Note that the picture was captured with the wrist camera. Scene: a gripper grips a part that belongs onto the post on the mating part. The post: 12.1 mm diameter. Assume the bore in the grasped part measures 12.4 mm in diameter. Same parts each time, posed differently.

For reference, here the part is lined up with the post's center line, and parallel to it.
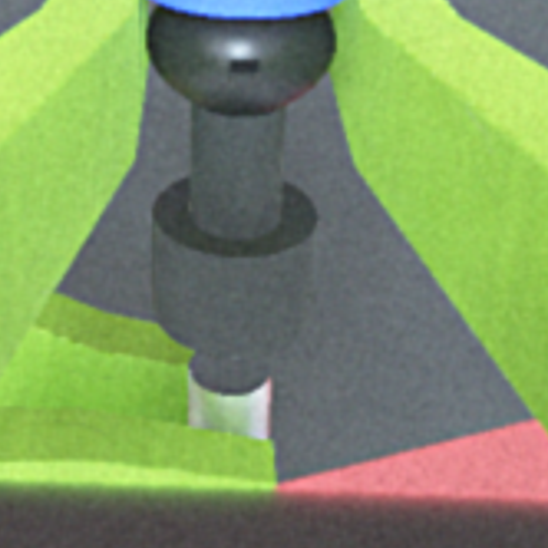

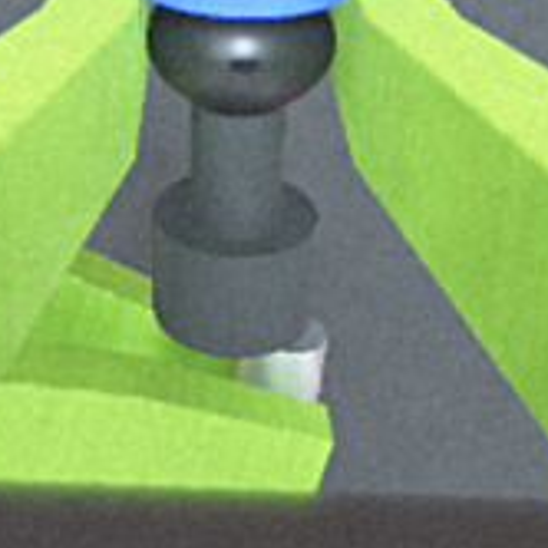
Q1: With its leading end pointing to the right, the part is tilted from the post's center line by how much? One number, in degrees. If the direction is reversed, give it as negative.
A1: 5

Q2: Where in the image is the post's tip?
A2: [284, 329]

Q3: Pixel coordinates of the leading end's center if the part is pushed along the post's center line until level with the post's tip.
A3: [229, 322]

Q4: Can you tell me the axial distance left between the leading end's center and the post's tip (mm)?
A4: 2 mm

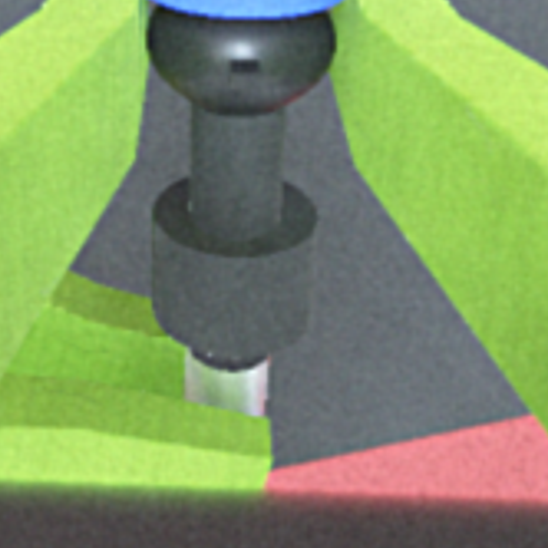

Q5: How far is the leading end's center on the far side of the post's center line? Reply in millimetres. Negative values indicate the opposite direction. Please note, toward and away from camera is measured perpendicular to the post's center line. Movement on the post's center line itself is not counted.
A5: 0

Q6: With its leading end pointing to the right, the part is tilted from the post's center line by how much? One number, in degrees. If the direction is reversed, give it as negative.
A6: 3

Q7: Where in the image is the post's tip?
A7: [228, 344]

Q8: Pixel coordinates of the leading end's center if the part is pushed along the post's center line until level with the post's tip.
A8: [228, 344]

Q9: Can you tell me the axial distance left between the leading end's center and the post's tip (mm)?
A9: 6 mm

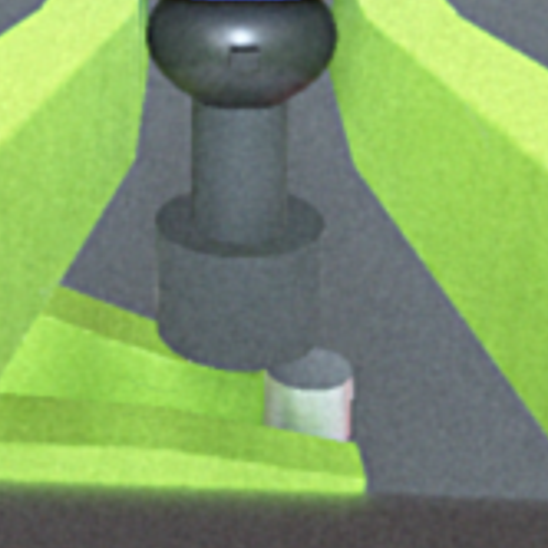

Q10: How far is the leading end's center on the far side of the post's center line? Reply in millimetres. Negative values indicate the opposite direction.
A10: -2

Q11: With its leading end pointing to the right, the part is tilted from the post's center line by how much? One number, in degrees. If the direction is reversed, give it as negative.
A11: 1

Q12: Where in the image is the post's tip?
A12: [308, 367]

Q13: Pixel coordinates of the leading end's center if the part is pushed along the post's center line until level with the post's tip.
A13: [237, 370]

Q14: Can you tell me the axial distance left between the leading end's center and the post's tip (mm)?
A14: 7 mm

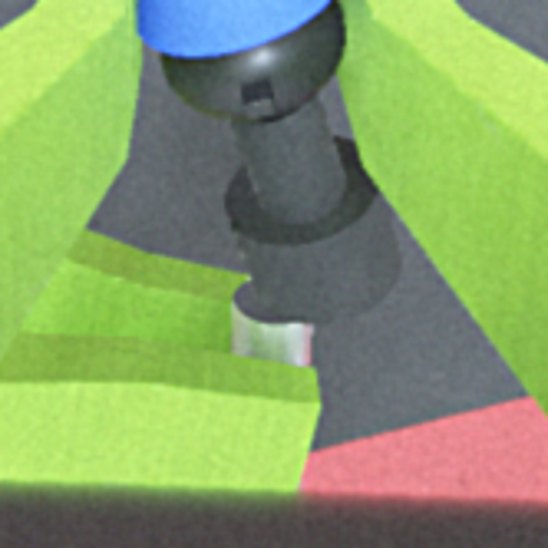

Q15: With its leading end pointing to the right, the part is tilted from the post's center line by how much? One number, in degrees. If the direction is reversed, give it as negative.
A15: 16

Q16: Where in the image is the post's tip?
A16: [272, 300]

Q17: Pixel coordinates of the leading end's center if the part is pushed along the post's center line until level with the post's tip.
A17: [324, 302]

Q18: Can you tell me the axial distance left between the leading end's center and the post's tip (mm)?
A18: 7 mm

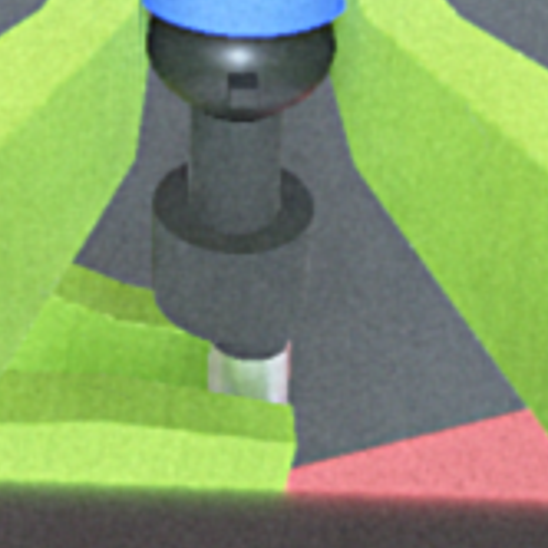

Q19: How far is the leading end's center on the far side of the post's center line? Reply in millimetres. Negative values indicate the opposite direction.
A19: 0

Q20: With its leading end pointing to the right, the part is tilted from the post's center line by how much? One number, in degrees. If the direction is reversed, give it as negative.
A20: -1

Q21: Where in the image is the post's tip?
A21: [249, 335]

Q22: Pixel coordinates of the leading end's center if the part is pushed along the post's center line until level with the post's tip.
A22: [228, 333]

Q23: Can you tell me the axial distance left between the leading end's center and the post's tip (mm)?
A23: 8 mm

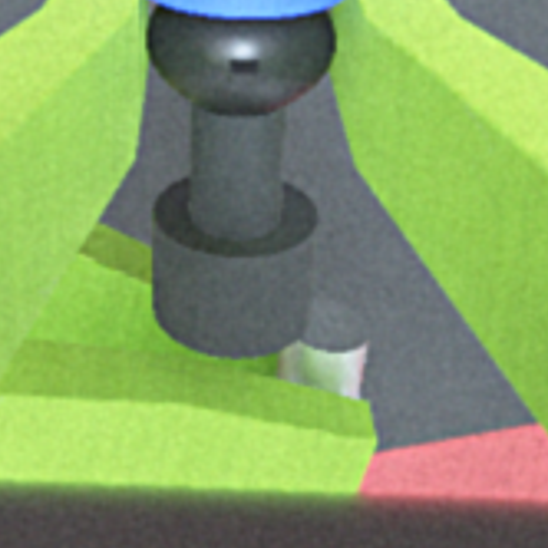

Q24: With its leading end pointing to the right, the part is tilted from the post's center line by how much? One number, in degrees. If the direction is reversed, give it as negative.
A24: 5

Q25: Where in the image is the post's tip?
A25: [326, 325]

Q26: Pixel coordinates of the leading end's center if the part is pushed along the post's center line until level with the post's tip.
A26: [231, 314]

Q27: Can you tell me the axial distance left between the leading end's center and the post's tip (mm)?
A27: 1 mm

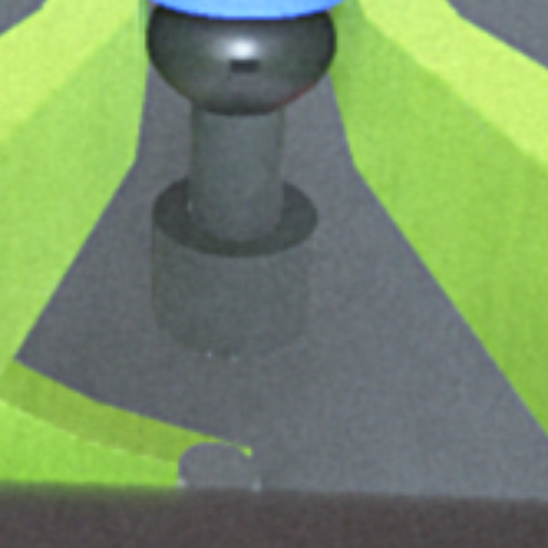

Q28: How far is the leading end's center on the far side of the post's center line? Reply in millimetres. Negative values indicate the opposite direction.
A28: 2

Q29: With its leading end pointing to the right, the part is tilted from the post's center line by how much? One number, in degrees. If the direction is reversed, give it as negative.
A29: 5

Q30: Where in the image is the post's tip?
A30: [218, 470]

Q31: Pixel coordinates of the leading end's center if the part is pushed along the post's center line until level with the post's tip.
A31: [212, 458]

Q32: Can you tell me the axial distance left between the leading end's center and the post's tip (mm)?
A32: 26 mm
